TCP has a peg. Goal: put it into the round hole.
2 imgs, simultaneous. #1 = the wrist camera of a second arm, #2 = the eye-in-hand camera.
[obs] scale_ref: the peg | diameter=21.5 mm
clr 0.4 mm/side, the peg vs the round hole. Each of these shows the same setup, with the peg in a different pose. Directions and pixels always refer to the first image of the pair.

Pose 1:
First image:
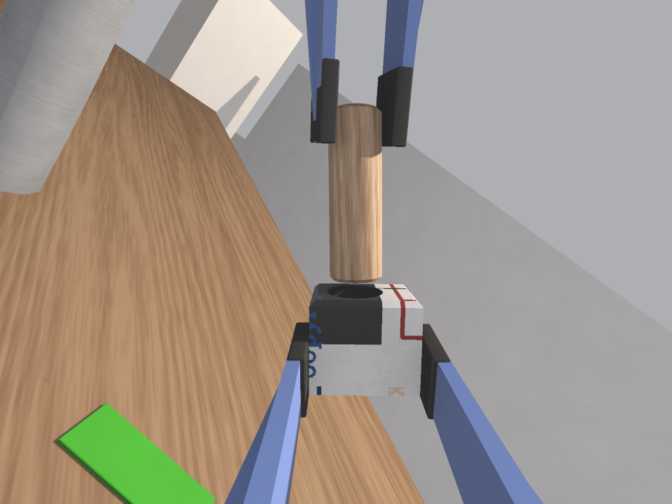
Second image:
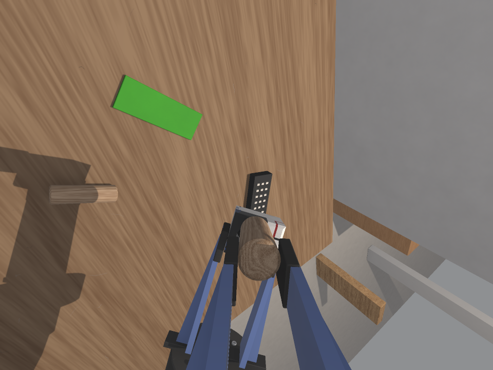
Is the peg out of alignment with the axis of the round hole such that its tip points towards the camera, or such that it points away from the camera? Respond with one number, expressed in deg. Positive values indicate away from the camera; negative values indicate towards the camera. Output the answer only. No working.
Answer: -1

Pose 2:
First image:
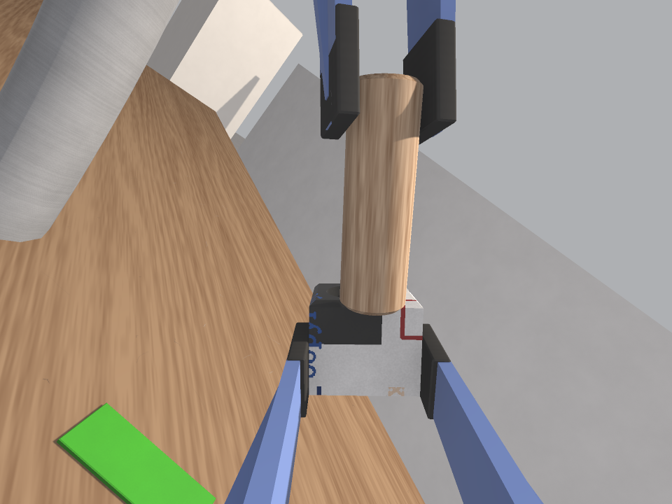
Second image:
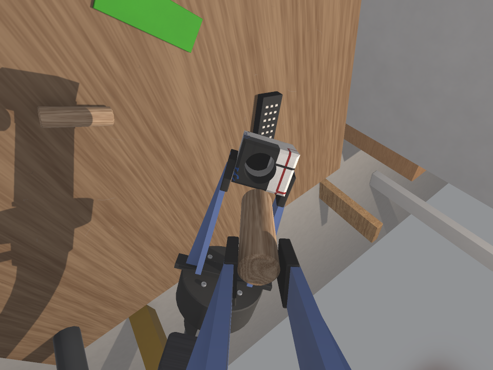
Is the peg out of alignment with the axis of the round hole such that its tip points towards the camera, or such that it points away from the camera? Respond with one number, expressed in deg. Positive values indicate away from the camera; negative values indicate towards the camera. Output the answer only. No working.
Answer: +7

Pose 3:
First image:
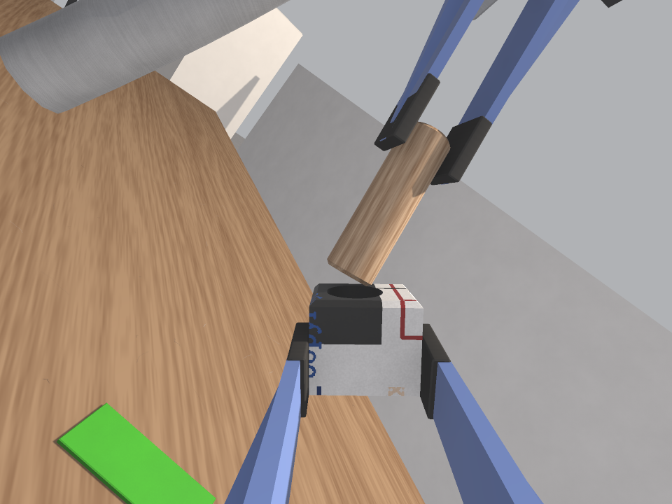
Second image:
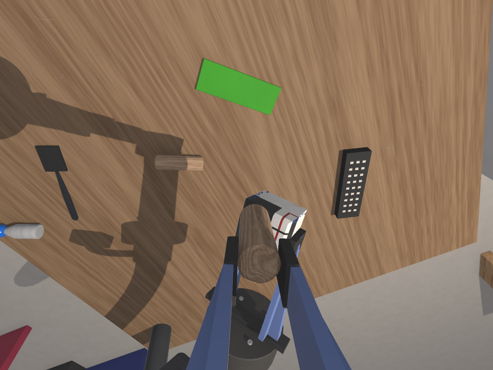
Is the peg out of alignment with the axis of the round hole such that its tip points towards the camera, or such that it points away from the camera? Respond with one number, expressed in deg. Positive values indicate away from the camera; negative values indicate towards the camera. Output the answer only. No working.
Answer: -10

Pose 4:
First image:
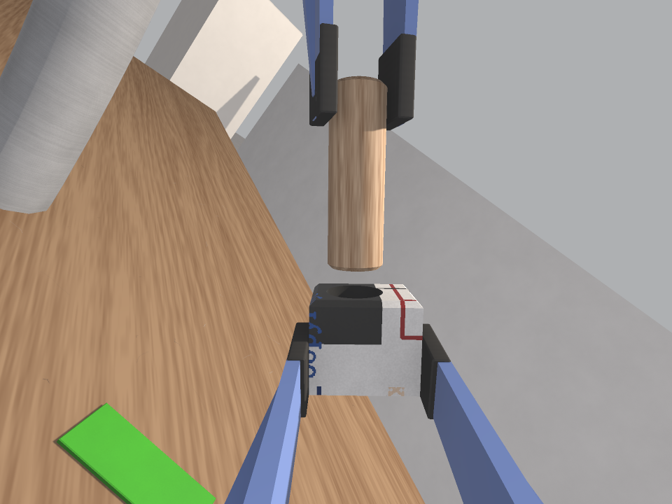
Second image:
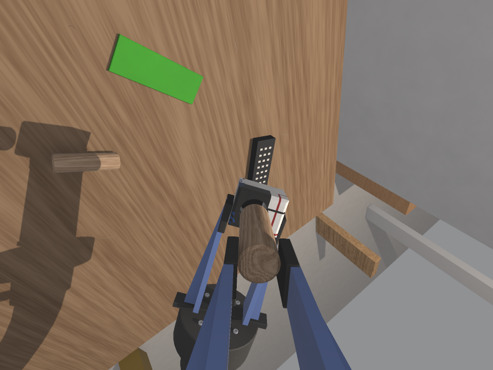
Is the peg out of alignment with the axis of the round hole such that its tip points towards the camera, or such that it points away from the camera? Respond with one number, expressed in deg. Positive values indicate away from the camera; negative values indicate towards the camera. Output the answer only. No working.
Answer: 0
